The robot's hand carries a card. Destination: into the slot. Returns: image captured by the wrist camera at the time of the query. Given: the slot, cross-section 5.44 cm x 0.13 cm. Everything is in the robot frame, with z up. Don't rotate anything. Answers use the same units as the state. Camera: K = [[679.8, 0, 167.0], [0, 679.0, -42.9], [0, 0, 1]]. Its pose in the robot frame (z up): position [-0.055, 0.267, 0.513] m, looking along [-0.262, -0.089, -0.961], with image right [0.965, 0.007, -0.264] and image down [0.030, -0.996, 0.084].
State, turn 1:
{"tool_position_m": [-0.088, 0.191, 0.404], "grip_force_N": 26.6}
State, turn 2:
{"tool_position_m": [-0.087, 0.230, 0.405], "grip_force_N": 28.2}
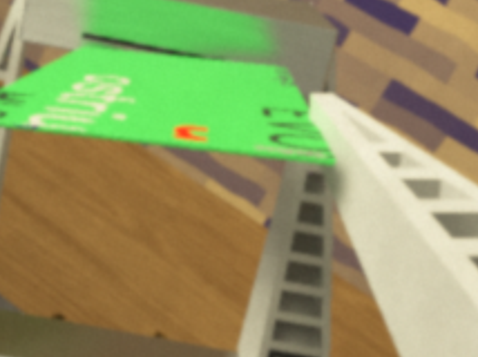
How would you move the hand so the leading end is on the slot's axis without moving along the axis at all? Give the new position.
[-0.087, 0.230, 0.405]

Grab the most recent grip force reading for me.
28.2 N

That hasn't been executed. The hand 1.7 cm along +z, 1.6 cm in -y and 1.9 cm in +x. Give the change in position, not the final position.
[0.019, -0.016, 0.017]
